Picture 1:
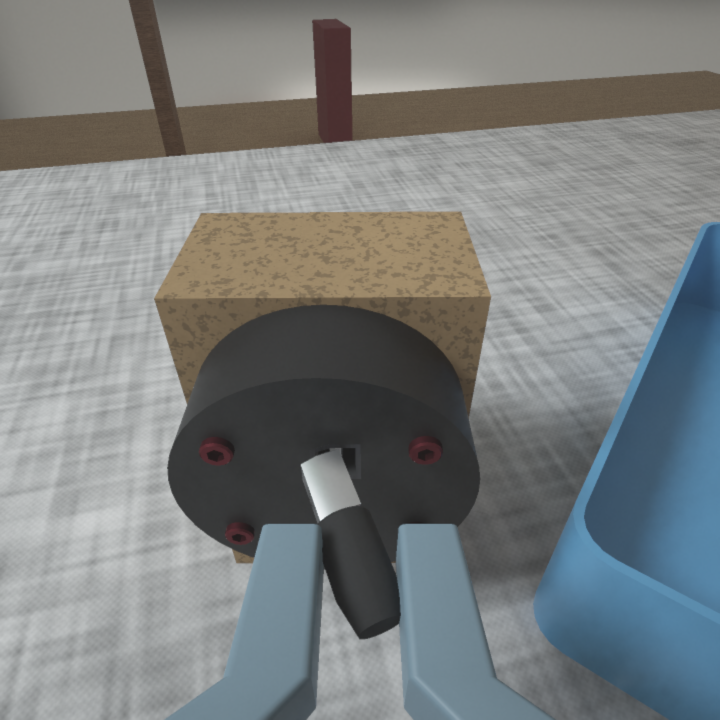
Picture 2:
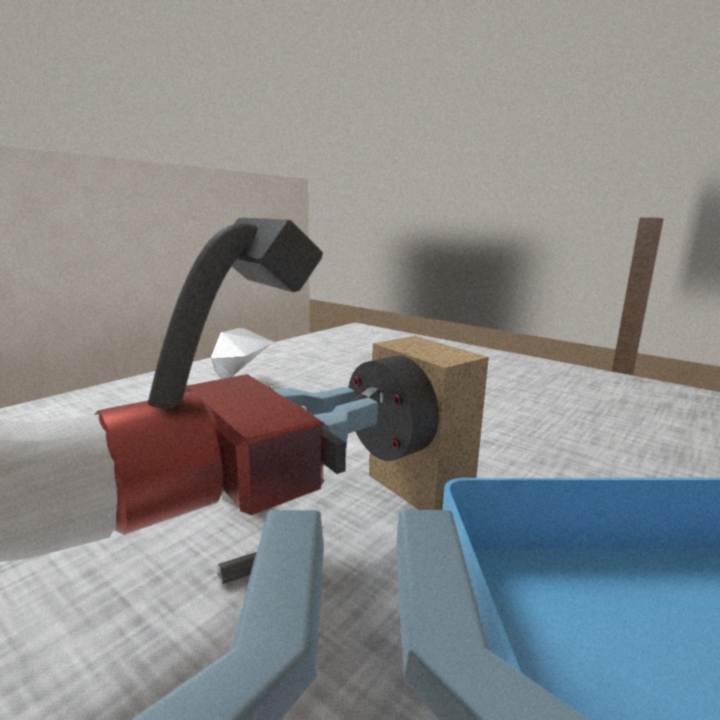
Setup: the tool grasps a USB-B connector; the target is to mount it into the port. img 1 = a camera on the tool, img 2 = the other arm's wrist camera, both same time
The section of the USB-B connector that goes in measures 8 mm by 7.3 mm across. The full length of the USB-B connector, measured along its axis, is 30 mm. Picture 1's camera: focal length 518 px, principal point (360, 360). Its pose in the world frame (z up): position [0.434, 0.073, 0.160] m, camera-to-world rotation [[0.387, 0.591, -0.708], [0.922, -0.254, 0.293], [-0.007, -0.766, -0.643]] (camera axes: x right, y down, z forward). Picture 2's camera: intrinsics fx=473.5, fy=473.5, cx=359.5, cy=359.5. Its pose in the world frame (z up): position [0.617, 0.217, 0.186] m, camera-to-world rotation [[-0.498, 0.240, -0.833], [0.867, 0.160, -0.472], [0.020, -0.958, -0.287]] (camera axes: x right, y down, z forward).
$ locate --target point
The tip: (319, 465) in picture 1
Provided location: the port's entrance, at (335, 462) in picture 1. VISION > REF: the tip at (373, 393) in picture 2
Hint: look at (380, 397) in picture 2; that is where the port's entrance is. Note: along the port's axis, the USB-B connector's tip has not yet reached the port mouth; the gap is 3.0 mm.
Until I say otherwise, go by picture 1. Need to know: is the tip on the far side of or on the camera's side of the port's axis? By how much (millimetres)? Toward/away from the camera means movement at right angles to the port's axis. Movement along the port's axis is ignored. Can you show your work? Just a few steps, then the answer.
Picture 1: tip at (319, 465), port at (335, 462)
Picture 2: tip at (373, 393), port at (380, 397)
Let g be the gap along the axis, d the offset away from picture 1's camera, and s the offset to the right in picture 1
s ≈ -3.0 mm
In picture 1 it looks 0.7 mm out along the axis: 0.78 g + 0.63 d + 0.01 s = 0.7
In picture 2 it looks -3.8 mm across the axis (down is positive): 0.85 d + 0.53 s = -3.8
Solving: g = 3.0 mm, d = -2.6 mm
=> 2.6 mm to the camera's side
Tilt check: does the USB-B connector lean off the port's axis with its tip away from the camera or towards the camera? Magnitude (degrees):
7° towards
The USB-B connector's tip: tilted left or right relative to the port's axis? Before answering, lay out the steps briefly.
Tip at (319, 465)
30 mm back along its center line: (381, 627)
If it were straight, that would be at (307, 631)
The difference has a component of 74.4 px right
At about 6.72 px/mm, that's 74.4 / 6.72 = 11.1 mm
Its tail end leans asin(11.1 / 30) = 22° that way, so its tip points left
=> Left
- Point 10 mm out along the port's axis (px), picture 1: (333, 505)
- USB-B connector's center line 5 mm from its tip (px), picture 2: (369, 396)
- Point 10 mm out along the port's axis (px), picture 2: (367, 401)
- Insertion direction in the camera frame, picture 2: [0.80, -0.16, 0.59]
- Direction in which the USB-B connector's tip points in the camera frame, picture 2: [0.52, -0.37, 0.77]
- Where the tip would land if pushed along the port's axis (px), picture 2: (377, 392)
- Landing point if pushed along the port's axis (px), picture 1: (320, 452)
